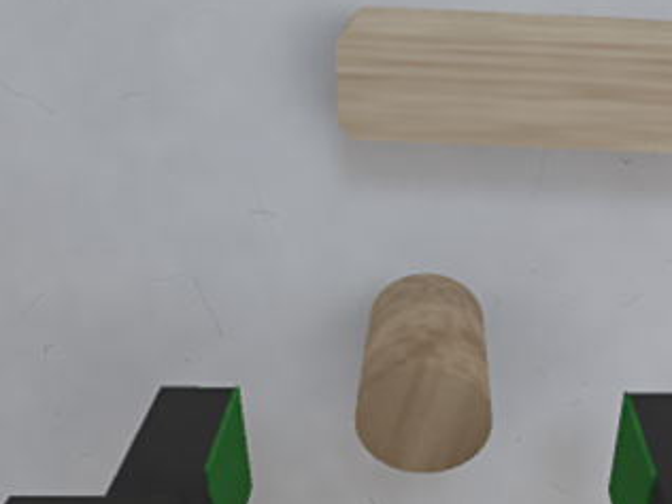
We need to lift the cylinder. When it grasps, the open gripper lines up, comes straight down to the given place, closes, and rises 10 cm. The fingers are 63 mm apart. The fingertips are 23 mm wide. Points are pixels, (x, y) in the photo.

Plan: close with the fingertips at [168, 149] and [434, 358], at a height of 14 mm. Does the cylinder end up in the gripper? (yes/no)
no
